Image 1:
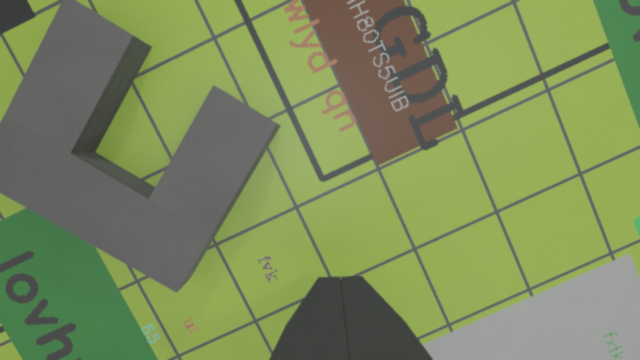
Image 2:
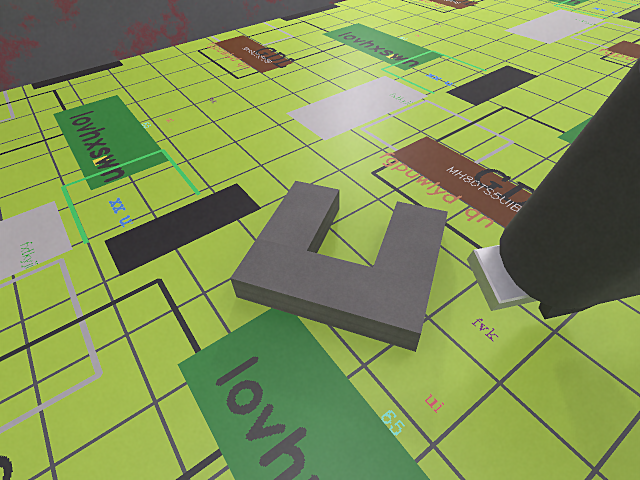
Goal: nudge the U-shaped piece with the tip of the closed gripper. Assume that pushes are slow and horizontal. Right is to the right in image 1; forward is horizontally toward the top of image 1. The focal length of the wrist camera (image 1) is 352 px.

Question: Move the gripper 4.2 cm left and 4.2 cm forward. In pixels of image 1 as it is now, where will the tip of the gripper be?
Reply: [220, 164]

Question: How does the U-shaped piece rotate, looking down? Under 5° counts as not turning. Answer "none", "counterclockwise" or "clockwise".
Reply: counterclockwise

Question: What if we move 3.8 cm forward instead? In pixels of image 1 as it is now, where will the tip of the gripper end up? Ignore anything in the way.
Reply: [340, 176]

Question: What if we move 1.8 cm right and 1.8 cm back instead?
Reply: [389, 327]
